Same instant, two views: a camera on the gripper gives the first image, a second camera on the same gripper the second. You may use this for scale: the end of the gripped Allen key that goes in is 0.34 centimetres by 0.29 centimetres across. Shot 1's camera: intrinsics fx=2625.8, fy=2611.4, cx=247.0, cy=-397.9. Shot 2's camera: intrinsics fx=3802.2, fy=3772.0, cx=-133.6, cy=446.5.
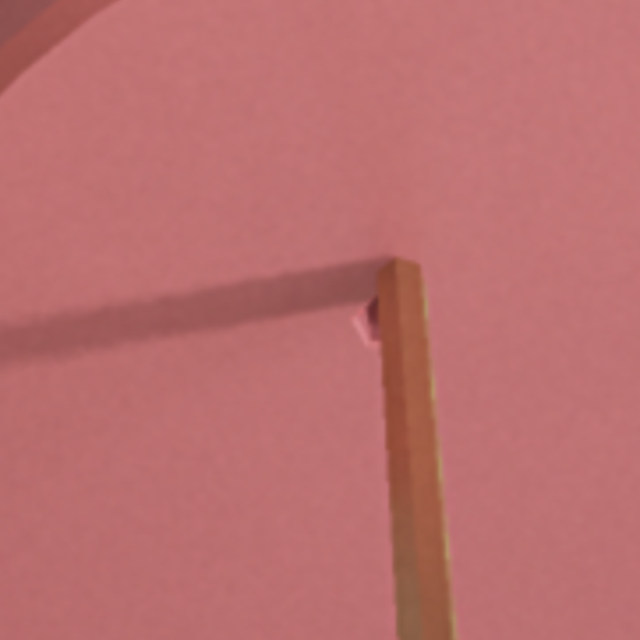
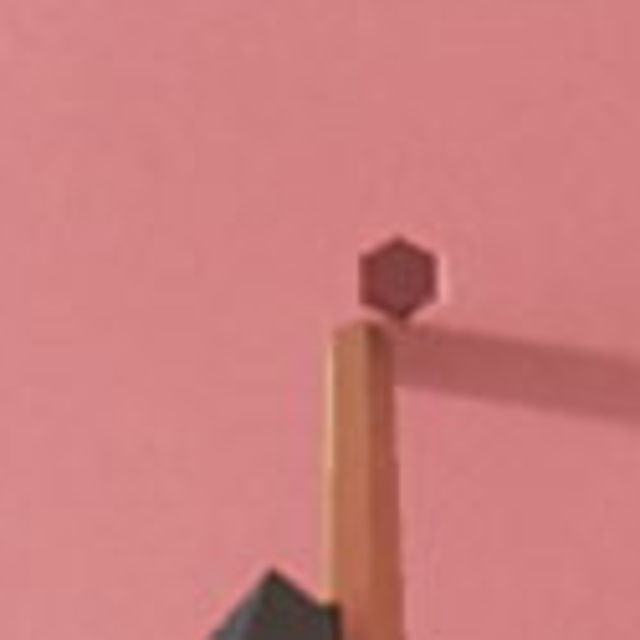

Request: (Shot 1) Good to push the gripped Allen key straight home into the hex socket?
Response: No. Swing the gripped Allen key's tail end 6 degrees away from the camera, pivoting on its tip. Roll it 11 degrees counterclockwise, as seen from its tail end. Move the gripped Allen key 1.0 mm left and 3.8 mm away from the camera. Then slide it straight in.
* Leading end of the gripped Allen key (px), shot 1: (400, 277)
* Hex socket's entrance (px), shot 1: (389, 322)
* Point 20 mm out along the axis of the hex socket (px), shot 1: (406, 539)
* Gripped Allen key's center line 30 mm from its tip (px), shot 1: (422, 570)
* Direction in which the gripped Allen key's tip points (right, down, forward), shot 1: [0.02, -0.29, 0.96]
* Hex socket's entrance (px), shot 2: (402, 280)
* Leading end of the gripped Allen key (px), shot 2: (360, 348)
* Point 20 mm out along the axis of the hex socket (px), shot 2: (420, 342)
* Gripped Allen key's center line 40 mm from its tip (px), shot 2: (363, 611)
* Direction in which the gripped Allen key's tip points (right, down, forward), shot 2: [0.12, -0.29, 0.95]
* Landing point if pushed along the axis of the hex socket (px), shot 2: (360, 347)
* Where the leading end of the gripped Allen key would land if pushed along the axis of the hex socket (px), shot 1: (400, 274)
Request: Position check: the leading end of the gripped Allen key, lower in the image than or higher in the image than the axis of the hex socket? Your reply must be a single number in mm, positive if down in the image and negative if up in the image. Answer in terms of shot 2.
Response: 3.4
